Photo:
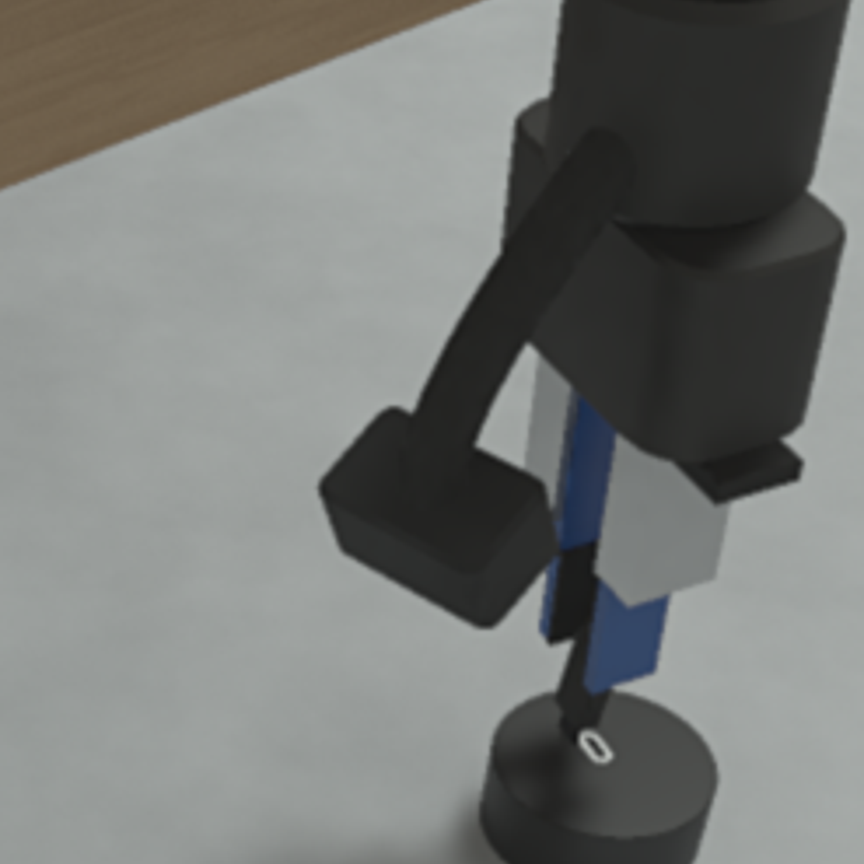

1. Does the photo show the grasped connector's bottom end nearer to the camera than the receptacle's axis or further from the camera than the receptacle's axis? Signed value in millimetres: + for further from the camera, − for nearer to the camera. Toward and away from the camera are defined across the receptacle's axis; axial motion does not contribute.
0.4

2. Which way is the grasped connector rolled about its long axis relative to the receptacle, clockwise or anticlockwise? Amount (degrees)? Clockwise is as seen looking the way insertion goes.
Unclear from this view: probably between 31° clockwise and 7° anticlockwise. A closer look or another angle would help.

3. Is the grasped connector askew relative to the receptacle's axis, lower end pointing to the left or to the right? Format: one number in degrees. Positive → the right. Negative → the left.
-5

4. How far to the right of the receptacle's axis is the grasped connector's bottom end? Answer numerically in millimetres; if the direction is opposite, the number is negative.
-7.1

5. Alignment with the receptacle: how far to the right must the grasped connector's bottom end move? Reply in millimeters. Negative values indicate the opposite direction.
7.1
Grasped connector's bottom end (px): (568, 734)
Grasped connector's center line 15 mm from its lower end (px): (584, 687)
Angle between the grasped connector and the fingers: 9°
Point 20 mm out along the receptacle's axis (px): (609, 685)
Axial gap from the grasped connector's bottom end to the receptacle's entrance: 1.9 mm
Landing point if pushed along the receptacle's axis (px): (567, 740)
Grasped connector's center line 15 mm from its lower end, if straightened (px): (578, 688)
